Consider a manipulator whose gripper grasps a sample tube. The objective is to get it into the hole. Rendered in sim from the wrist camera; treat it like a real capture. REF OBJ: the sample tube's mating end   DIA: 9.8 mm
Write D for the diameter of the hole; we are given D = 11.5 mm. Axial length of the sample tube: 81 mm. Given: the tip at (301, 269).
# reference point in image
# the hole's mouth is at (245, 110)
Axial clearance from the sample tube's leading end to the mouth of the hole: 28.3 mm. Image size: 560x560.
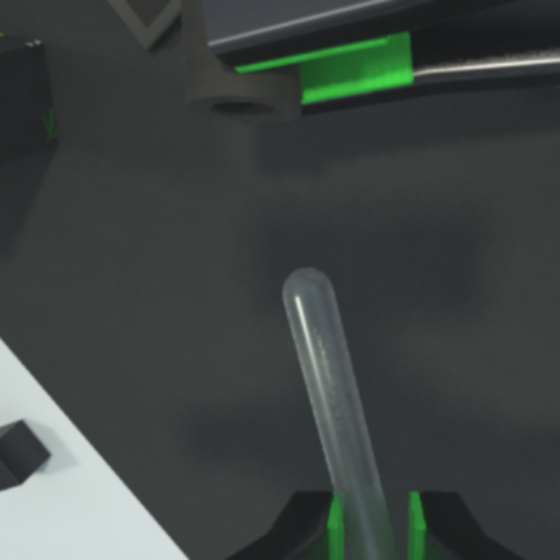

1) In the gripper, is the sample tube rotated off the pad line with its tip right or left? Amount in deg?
13.2° left
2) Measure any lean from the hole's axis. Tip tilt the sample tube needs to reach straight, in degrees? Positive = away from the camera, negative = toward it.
+4.9°
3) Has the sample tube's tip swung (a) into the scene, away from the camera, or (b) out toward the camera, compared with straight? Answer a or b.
b
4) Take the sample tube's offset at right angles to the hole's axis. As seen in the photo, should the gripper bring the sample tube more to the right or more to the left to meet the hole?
It should bring it more to the left.
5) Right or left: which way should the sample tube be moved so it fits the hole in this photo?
left
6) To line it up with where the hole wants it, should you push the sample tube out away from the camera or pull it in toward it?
Push out
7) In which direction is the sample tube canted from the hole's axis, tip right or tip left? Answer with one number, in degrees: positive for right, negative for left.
-13.9
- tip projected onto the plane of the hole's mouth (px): (298, 104)
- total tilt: 14.7°
